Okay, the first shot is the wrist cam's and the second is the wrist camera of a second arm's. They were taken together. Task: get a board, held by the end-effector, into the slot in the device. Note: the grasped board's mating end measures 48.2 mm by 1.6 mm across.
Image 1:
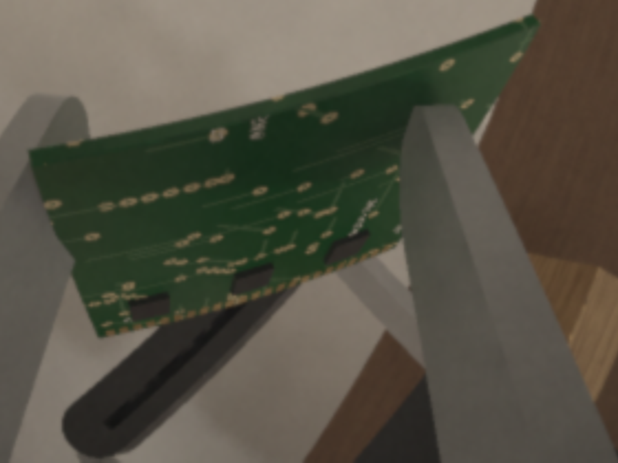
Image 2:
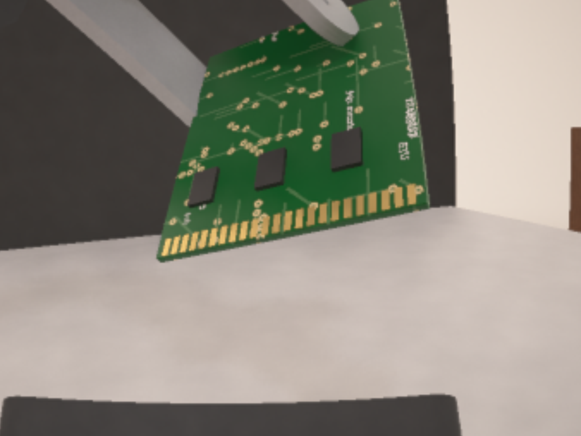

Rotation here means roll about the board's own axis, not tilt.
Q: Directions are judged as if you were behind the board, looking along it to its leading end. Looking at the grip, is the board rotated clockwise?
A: no
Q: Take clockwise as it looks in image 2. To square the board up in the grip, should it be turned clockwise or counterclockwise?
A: counterclockwise
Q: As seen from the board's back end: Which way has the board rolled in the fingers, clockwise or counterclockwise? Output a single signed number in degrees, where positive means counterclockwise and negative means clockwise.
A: 23
